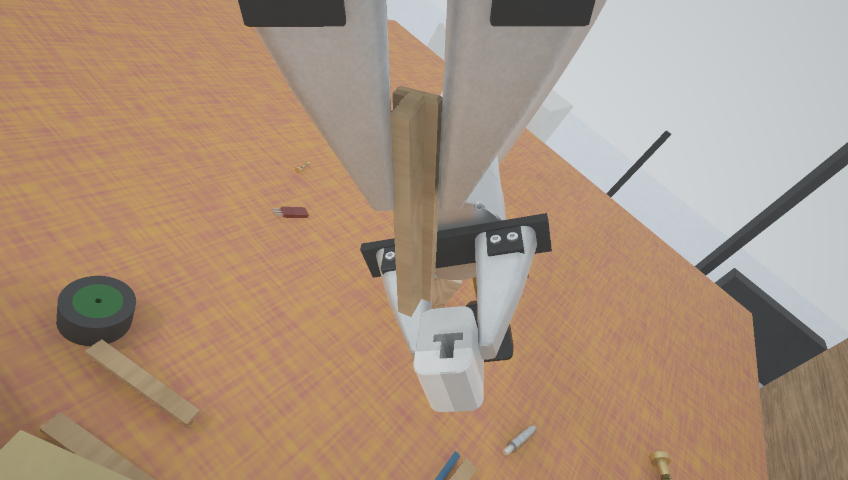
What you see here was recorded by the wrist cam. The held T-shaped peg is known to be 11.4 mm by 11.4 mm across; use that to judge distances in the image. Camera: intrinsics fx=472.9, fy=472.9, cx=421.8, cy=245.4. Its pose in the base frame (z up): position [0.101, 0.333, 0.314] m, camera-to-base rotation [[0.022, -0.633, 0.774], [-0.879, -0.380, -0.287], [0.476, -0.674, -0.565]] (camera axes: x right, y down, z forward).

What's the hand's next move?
Tilt the held T-shaped peg's tail end 12.2° left and 12.9° to the far side, pivoting on its tip. Roll it 19.1° counterclockwise, as seen from its tail end. Move the held T-shaped peg 6.6 mm right and 1.9 mm to the far side. Then push it straight in.

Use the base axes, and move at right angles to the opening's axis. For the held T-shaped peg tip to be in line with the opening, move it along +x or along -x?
+x

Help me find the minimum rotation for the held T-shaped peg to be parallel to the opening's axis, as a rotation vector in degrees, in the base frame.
[-15, 6, -6]

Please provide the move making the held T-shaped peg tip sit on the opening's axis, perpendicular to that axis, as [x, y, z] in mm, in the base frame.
[3.6, -4.3, 4.0]

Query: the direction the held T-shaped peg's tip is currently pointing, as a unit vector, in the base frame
[0.15, -0.46, -0.88]

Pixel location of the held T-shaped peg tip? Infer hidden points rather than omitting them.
[412, 303]

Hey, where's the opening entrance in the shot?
[447, 345]

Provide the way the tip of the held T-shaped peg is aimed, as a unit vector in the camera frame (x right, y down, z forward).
[-0.01, 0.67, 0.74]

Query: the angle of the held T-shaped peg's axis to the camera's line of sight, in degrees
35.0

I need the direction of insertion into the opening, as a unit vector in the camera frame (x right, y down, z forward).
[0.25, 0.75, 0.61]

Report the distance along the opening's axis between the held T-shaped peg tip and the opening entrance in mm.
29.2 mm

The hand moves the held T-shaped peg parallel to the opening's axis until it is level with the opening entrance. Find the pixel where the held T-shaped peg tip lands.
[432, 355]

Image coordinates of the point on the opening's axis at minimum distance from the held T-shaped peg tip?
[428, 292]
